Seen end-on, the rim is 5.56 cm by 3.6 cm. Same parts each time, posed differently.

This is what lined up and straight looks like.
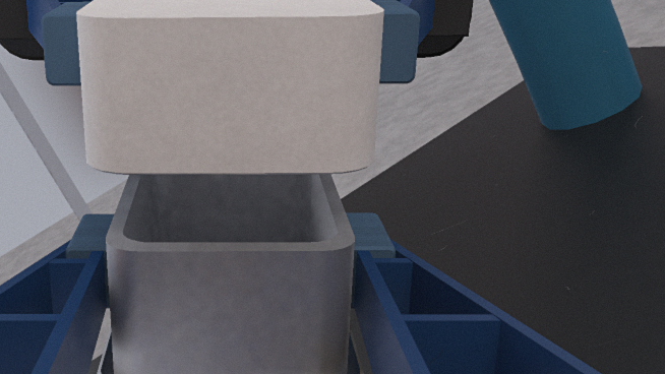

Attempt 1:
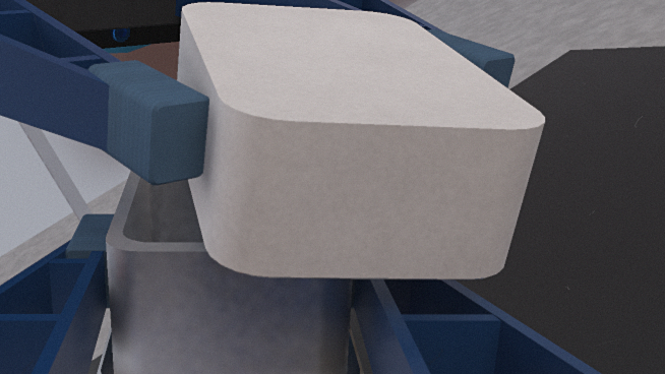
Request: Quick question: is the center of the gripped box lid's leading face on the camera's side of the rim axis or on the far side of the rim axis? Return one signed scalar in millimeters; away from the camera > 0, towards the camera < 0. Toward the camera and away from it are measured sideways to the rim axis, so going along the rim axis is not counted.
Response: -10.7
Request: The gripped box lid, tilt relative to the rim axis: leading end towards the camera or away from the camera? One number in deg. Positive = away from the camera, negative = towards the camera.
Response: 5.6
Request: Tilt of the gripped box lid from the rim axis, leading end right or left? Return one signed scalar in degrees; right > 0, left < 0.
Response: -5.8
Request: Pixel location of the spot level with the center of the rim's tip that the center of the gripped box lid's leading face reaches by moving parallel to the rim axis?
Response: (314,211)
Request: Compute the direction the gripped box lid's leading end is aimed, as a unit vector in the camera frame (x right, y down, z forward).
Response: [-0.08, 0.88, 0.47]
